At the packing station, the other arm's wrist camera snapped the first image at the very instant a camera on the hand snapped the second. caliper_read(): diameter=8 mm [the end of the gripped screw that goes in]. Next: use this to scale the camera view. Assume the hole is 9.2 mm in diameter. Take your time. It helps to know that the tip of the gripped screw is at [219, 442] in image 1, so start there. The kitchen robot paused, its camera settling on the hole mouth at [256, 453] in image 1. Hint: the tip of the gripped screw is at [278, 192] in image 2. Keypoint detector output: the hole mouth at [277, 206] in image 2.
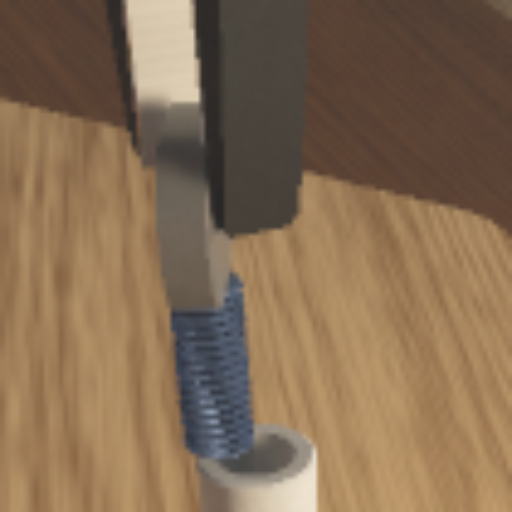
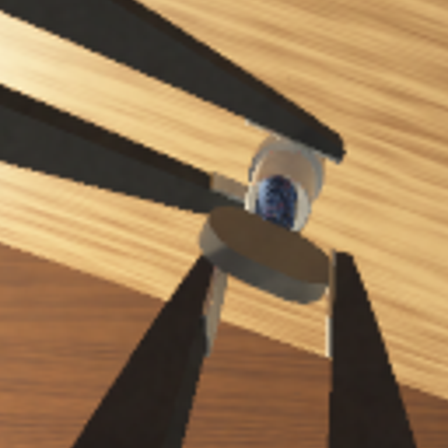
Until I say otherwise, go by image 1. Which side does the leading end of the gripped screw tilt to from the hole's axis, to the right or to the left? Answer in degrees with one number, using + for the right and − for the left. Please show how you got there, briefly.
Leading end at [219, 442]
30 mm back along its center line: [195, 179]
If it were straight, that would be at [199, 184]
The difference has a component of 4.5 px to the left
At about 10.27 px/mm, that's 4.5 / 10.27 = 0.4 mm
Its back end leans asin(0.4 / 30) = 1° that way, so its leading end points to the right
=> 1
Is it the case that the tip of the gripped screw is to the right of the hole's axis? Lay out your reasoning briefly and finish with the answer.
Leading end at [219, 442], hole at [256, 453]
Gap along the axis ≈ 2.5 mm
Pushed straight in, it lands at [220, 461]
Its miss has a component of 35.8 px to the left
Scale that way ≈ 8.9 px/mm
Offset = 35.8 / 8.9 = 4.0 mm
=> No
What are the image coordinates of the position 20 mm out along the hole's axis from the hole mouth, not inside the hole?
[247, 293]
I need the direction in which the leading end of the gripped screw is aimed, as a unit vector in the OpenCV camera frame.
[0.00, 0.82, 0.58]
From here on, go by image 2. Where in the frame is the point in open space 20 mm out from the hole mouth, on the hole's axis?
[265, 250]
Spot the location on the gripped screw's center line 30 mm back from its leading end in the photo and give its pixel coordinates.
[265, 262]
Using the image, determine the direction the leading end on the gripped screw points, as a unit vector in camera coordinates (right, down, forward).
[0.00, -0.46, 0.89]
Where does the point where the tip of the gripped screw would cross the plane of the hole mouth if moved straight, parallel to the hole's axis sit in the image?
[279, 188]
